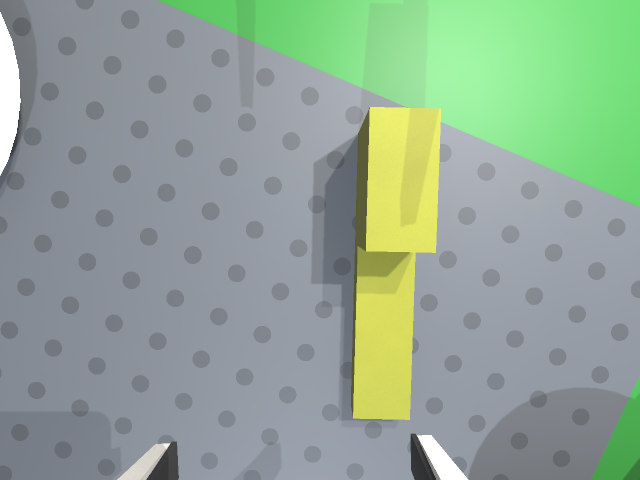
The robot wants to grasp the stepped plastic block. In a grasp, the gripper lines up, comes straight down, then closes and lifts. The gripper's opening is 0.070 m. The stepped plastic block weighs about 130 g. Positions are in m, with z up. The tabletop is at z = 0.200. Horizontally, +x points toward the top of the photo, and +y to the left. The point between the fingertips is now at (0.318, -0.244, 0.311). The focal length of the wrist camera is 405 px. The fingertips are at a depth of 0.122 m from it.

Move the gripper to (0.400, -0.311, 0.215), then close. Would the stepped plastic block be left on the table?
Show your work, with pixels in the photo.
Open fingertips: (366, 203) and (499, 198)
Their height above the table: 0.015 m
Way in: a finger hits the stepped plastic block at (374, 212).
Answer: Yes.

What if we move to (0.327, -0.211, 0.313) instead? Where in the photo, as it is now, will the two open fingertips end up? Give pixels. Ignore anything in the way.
(64, 435) and (301, 427)

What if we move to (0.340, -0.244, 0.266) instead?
(215, 344) and (386, 338)
